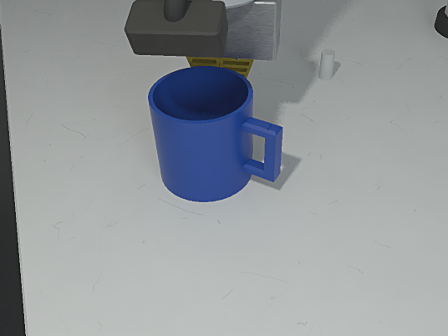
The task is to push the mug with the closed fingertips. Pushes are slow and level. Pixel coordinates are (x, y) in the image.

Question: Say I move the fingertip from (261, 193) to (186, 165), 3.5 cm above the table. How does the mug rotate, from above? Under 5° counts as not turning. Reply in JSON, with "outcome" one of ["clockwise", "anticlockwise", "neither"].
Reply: {"outcome": "clockwise"}
